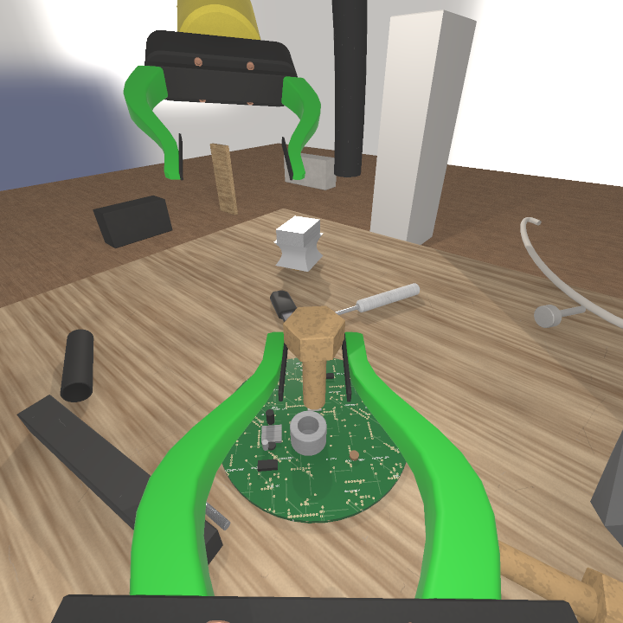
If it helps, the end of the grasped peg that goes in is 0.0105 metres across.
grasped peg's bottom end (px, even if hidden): (314, 402)
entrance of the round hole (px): (308, 425)
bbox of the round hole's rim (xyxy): [297, 416, 319, 434]
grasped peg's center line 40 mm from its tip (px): (314, 337)
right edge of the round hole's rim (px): (319, 424)
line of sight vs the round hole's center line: 37°
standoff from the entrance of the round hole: 19.4 mm
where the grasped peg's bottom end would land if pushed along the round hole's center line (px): (314, 427)
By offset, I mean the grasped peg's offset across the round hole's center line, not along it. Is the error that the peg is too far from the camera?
No
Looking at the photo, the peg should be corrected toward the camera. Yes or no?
No
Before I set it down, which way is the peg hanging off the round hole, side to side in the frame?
Right
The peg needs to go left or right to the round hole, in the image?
Left
